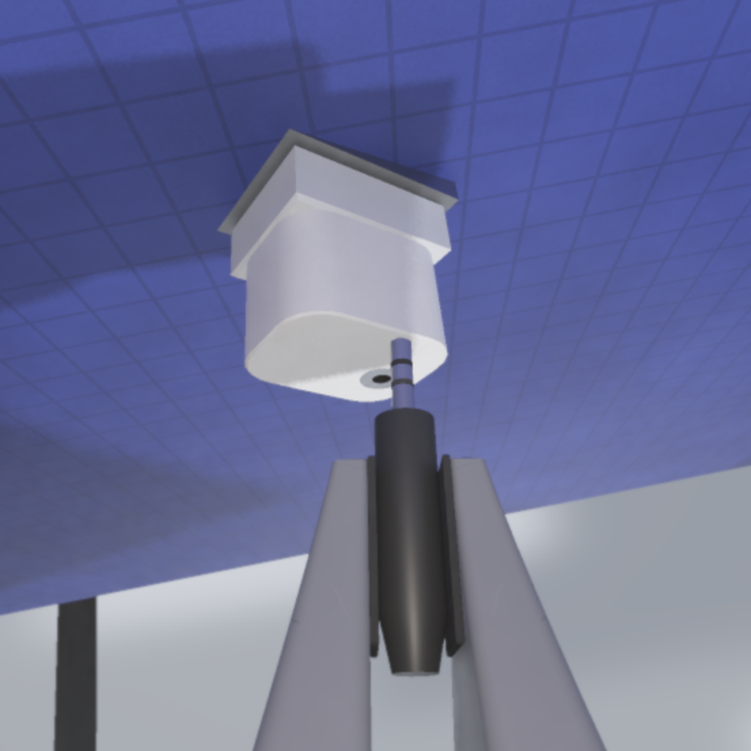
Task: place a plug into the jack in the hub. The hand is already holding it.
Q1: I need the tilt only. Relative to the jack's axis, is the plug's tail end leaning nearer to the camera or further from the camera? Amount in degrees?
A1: 0°

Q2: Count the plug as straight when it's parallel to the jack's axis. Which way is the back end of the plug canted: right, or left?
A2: It's canted left.

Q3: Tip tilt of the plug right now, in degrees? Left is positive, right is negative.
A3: -4°

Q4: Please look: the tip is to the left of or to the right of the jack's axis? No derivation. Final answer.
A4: Right

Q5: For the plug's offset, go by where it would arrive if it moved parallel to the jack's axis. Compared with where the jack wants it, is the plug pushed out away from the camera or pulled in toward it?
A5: Pulled in

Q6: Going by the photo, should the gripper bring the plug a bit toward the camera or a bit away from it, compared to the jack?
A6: A bit away from the camera, 36 mm.
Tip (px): (400, 340)
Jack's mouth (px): (381, 378)
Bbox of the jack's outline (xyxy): [371, 374, 391, 383]
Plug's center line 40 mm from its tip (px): (412, 603)
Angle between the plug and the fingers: 0°
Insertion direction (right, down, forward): [-0.07, -0.84, 0.54]
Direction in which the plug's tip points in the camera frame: [-0.01, -0.84, 0.54]
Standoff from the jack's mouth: 0.012 m
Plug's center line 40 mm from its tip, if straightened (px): (431, 602)
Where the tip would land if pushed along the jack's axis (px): (393, 281)
